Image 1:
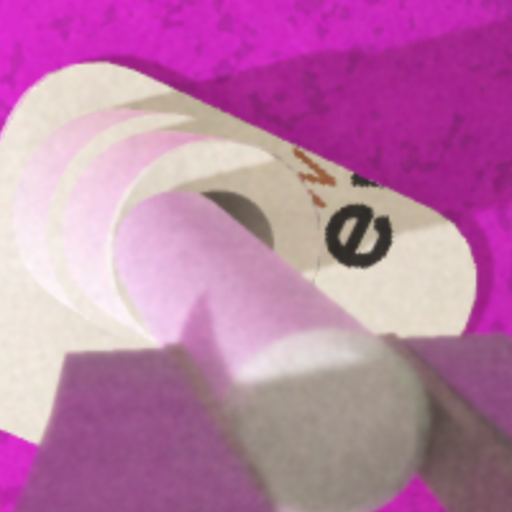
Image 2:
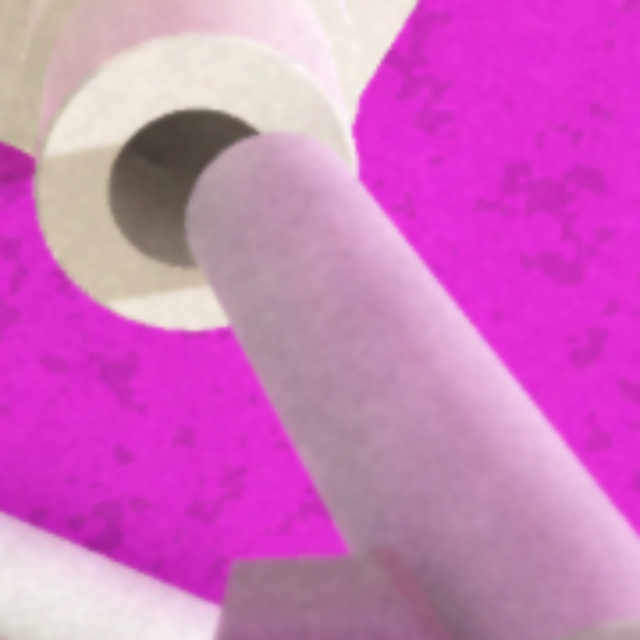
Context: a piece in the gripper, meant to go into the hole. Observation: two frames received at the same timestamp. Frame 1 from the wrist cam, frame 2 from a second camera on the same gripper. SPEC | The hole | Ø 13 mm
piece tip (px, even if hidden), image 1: (173, 248)
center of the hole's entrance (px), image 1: (216, 249)
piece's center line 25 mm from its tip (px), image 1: (213, 296)
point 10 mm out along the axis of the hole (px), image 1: (250, 262)
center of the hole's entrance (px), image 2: (194, 190)
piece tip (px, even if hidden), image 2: (267, 209)
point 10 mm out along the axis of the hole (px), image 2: (198, 247)
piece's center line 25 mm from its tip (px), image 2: (362, 355)
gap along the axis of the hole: 2 mm
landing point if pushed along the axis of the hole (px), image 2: (266, 198)
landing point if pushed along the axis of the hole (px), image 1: (167, 246)
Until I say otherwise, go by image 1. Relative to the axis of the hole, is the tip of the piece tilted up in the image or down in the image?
up
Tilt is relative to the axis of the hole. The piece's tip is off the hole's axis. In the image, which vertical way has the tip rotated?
Up
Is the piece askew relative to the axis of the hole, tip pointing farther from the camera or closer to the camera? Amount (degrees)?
9° farther
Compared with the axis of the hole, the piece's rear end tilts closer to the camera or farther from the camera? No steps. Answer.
closer
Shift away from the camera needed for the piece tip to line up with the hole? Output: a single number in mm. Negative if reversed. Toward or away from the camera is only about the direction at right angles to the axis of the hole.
5
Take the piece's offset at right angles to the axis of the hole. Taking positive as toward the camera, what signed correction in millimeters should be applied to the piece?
-5 mm
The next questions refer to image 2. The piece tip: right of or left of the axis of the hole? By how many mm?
5 mm right
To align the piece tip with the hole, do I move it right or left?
left
